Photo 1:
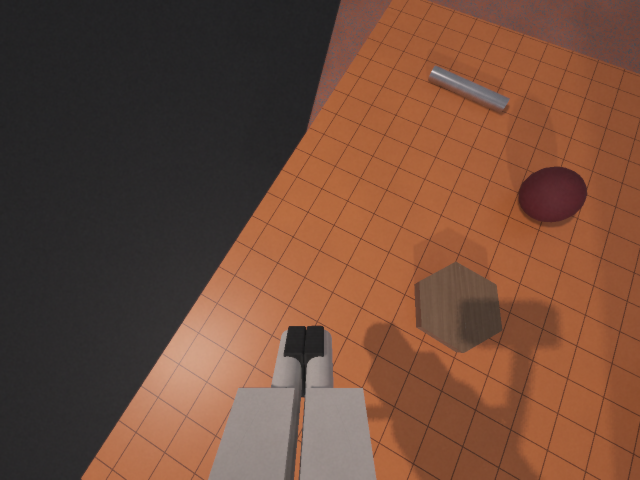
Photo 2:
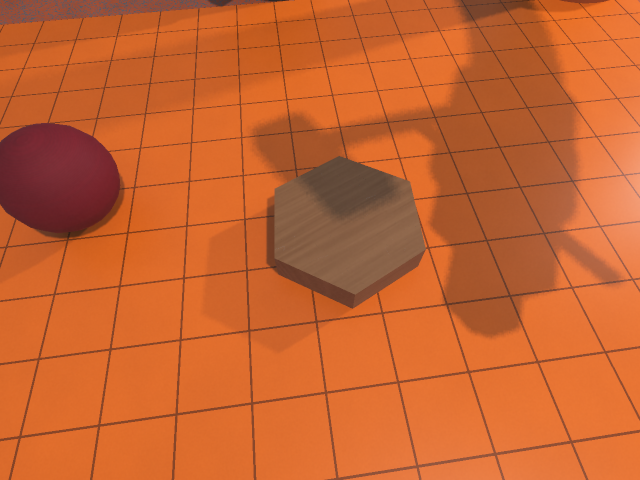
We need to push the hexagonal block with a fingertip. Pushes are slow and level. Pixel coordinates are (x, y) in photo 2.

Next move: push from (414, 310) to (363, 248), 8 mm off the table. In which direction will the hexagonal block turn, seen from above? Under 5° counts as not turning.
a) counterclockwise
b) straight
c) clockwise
b
